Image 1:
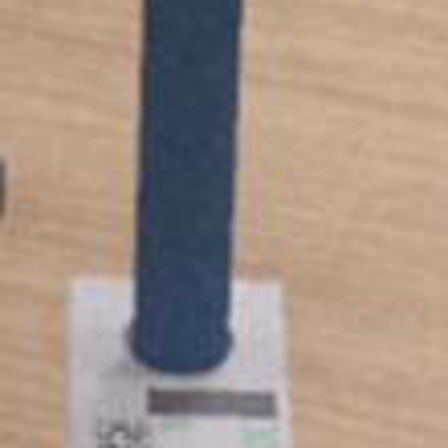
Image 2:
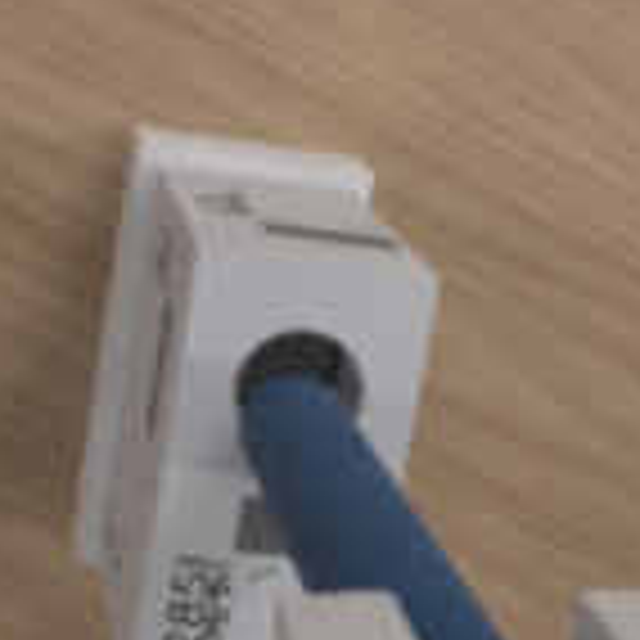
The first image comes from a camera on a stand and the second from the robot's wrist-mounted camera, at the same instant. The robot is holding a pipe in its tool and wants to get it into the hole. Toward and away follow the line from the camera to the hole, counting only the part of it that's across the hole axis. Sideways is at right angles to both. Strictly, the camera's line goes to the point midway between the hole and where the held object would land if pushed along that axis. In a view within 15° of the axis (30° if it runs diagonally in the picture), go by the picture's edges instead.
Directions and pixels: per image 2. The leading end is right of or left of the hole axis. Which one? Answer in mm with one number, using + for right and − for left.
-2.2
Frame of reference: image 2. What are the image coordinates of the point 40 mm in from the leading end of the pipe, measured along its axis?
[375, 578]
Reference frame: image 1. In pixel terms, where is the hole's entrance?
[178, 338]
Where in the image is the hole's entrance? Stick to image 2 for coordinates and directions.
[298, 393]
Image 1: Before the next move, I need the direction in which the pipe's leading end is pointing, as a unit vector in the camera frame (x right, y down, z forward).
[-0.04, 0.85, 0.52]
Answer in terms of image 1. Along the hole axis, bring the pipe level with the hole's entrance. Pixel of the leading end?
[179, 355]
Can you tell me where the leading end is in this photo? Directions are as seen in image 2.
[293, 430]
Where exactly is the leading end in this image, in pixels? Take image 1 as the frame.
[179, 352]
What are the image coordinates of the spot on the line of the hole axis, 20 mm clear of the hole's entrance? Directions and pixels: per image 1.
[186, 184]
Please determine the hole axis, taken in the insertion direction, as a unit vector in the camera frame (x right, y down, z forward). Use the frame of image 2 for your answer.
[-0.02, -0.18, 0.98]
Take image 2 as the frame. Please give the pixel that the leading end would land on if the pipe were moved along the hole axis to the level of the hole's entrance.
[292, 429]
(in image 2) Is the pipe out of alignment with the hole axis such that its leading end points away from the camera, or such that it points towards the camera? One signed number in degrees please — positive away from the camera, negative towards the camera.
2
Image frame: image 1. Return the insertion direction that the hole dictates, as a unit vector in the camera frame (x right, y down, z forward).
[-0.05, 0.83, 0.55]
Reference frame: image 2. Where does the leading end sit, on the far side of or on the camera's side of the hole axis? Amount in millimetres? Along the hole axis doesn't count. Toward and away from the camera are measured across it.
Far side, 3.2 mm
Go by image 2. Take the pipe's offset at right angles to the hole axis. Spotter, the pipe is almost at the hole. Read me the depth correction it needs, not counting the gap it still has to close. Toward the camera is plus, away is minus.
+3.2 mm
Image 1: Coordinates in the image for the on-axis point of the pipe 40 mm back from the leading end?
[191, 32]
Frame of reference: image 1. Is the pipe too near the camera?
Yes
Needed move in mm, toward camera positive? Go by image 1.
-3.9 mm
